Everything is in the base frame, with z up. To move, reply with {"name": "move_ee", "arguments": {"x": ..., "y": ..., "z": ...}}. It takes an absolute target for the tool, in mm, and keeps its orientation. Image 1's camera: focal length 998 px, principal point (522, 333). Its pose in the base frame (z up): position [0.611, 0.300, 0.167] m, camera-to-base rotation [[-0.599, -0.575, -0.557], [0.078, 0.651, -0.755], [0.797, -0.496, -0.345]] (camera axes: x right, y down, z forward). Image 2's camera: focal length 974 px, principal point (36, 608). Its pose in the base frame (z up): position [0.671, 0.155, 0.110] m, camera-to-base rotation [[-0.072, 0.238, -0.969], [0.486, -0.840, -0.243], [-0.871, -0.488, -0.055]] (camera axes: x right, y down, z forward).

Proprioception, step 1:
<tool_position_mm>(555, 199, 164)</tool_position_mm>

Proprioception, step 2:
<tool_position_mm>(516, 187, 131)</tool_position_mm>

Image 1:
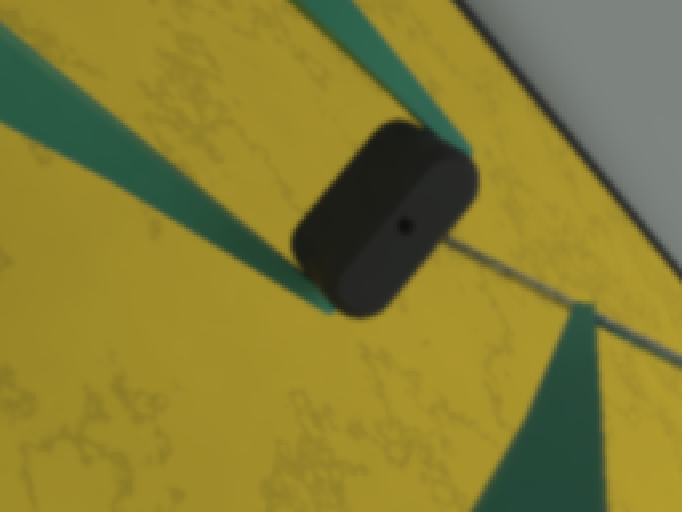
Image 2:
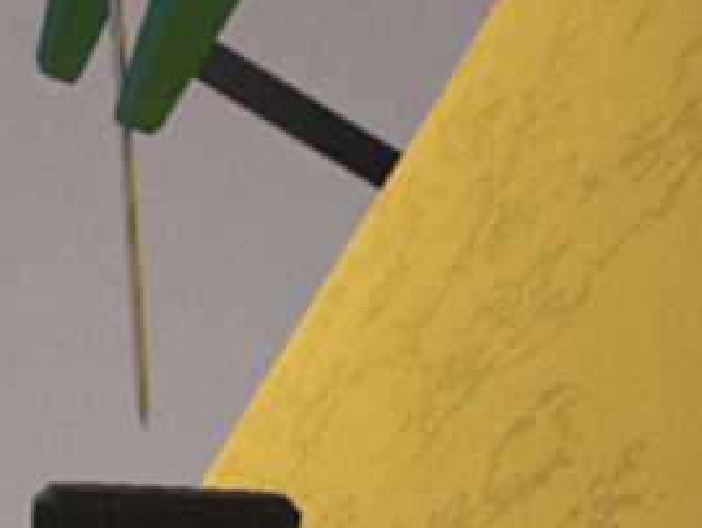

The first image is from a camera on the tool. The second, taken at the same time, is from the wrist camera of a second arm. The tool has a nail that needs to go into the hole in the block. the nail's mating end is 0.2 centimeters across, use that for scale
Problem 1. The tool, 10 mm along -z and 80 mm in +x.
{"name": "move_ee", "arguments": {"x": 596, "y": 187, "z": 121}}
